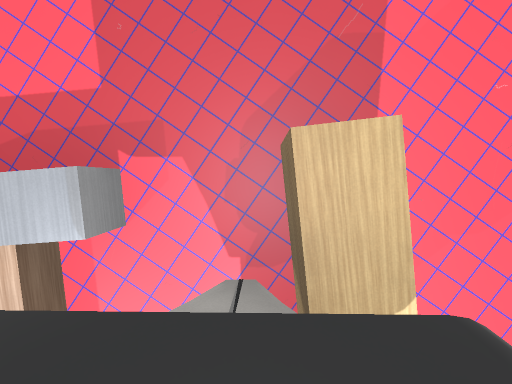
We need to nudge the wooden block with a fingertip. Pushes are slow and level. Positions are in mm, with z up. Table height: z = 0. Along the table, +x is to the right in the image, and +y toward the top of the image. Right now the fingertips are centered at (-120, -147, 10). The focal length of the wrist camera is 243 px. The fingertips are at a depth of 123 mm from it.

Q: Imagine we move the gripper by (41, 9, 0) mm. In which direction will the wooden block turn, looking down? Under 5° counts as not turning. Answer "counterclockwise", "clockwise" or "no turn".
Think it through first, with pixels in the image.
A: The push goes from (241, 284) to (322, 267).
In the image, it goes mostly right.
The center of mass is at (337, 237). Projected to the push's height, it's at (329, 230).
The push's line passes below the center of mass.
Pushing right, below the center of mass, turns it counterclockwise.
Answer: counterclockwise
